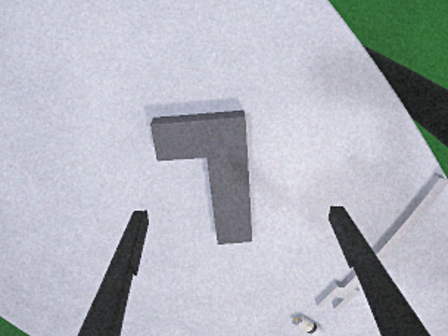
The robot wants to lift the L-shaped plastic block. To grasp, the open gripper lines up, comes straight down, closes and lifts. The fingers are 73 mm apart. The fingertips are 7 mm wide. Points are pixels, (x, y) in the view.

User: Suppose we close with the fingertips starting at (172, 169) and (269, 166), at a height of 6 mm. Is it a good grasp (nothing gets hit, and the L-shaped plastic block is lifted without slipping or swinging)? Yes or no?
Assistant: Yes
